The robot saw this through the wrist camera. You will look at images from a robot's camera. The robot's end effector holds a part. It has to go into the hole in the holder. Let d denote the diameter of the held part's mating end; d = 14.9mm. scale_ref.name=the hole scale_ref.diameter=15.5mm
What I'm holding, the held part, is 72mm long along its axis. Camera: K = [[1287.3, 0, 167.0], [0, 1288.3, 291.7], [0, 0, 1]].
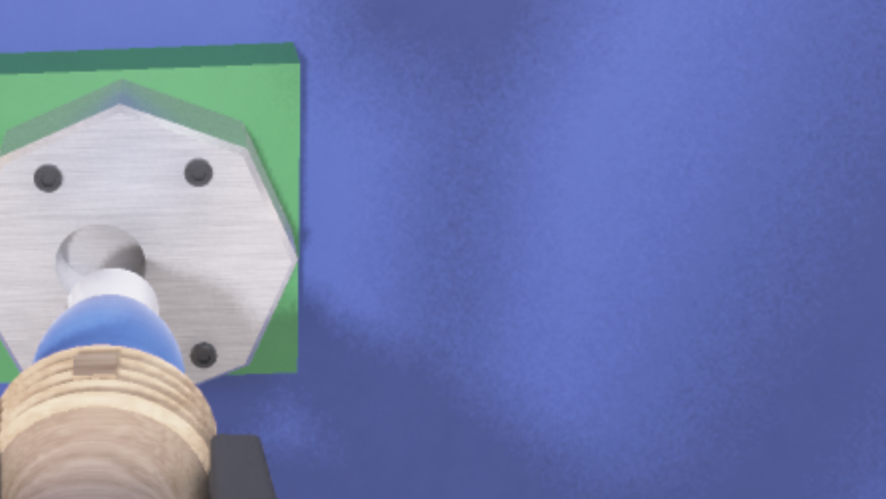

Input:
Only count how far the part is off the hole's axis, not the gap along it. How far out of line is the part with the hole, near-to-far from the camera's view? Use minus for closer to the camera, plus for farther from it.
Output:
+1.4 mm
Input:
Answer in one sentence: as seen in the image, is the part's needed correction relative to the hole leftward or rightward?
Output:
Its needed correction is leftward.
